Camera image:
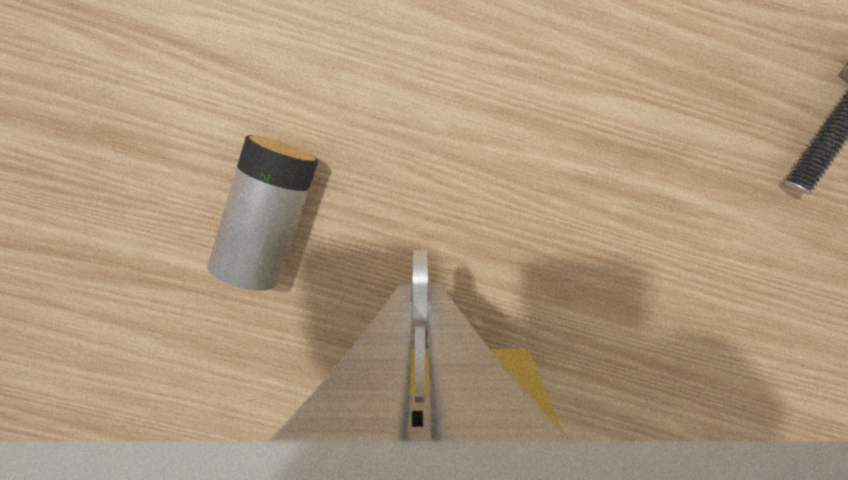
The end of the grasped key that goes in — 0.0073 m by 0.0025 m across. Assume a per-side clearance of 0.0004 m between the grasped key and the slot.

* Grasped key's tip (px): (419, 400)
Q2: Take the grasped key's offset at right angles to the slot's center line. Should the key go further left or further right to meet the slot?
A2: left
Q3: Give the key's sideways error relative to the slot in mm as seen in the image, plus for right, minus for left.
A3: +0.6 mm
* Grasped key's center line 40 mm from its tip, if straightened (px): (420, 259)
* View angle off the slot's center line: 58 deg
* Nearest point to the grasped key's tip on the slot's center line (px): (417, 399)
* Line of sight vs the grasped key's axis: 60 deg
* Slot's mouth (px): (417, 418)
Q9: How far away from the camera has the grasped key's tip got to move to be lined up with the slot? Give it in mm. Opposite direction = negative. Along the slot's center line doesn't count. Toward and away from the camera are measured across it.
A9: 0.4
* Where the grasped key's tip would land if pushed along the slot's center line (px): (419, 419)
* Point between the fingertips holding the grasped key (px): (420, 290)
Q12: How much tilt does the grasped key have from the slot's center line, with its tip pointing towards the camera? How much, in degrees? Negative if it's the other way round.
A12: 1
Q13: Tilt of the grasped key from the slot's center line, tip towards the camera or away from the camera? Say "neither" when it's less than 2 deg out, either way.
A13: neither
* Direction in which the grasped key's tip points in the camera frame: [0.00, 0.97, 0.23]
